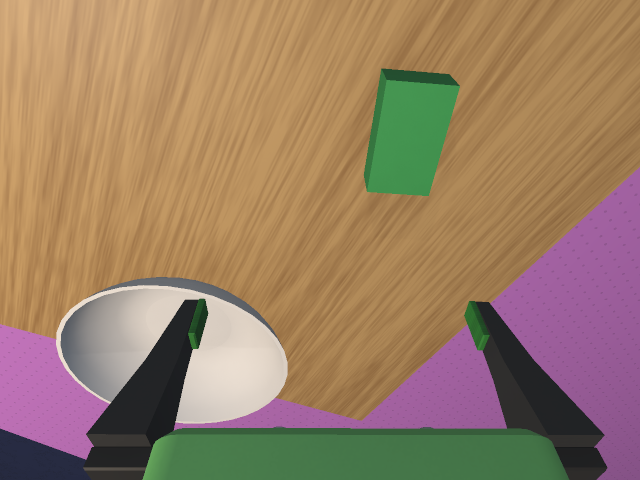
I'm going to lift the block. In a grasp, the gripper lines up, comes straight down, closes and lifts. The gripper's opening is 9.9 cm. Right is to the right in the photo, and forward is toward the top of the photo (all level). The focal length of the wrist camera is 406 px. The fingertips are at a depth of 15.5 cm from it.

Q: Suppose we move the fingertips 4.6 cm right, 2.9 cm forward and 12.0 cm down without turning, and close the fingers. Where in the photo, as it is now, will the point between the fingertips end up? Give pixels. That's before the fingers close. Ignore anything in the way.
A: (410, 115)

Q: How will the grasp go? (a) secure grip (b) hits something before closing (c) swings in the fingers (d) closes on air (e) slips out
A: a

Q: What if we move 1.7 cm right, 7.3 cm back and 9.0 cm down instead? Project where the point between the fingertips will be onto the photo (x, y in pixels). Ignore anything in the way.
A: (354, 281)

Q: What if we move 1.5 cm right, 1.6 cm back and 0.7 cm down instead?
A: (372, 319)

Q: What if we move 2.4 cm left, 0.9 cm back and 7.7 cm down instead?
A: (287, 214)

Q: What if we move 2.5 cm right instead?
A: (402, 306)

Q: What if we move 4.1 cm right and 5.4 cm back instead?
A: (422, 386)

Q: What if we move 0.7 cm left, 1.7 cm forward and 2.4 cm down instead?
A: (318, 232)

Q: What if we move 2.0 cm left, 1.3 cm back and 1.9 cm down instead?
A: (290, 295)

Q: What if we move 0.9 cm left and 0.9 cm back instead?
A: (314, 323)
